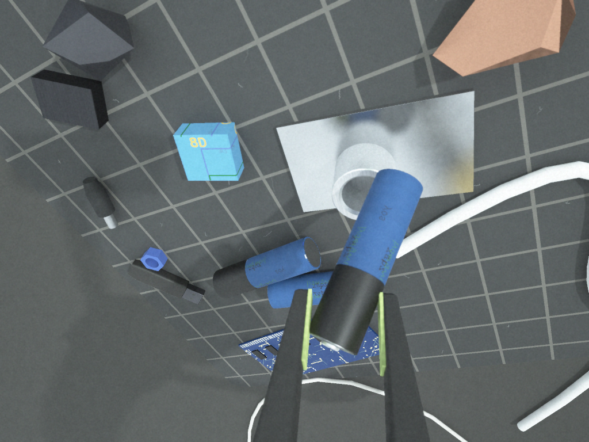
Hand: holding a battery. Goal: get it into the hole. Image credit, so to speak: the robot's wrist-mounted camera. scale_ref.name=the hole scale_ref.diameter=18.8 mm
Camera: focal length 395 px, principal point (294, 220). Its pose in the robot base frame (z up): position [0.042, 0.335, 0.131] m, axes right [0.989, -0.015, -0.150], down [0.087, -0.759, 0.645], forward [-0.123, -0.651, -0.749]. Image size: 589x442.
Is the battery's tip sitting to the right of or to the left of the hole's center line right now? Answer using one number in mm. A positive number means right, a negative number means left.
14.0
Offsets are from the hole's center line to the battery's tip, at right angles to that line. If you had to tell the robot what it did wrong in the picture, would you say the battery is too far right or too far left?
I'd say it's too far right.
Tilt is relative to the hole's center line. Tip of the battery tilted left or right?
Right
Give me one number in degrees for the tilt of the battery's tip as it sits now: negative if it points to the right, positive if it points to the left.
-22°
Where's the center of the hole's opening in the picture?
(364, 196)
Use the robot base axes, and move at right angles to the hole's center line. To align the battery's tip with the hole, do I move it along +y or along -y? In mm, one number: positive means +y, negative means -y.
-13.8
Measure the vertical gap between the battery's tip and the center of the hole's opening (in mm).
7.4
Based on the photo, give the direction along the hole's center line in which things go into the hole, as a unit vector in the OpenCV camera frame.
[0.15, -0.64, 0.75]
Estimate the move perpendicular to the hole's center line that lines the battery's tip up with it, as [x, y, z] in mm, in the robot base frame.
[-12.1, -13.8, 0.0]
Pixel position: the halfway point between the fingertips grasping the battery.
(344, 295)
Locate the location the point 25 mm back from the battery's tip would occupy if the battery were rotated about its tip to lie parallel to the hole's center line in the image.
(403, 224)
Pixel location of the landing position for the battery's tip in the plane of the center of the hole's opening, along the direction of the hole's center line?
(398, 171)
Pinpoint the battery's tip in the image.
(399, 181)
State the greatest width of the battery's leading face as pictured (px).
49
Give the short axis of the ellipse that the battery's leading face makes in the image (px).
22
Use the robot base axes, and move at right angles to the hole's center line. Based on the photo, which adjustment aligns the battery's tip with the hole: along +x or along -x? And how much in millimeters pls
12.1 mm -x
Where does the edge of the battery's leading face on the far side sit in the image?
(402, 193)
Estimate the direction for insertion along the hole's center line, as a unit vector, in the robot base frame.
[0.00, 0.00, -1.00]
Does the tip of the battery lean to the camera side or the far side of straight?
It leans to the camera side, by 27°.
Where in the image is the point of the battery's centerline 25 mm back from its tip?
(375, 239)
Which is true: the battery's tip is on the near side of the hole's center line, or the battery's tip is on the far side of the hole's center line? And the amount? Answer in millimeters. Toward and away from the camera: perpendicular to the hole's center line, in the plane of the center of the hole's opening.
11.9 mm to the near side
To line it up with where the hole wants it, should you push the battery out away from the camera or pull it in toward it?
Push out
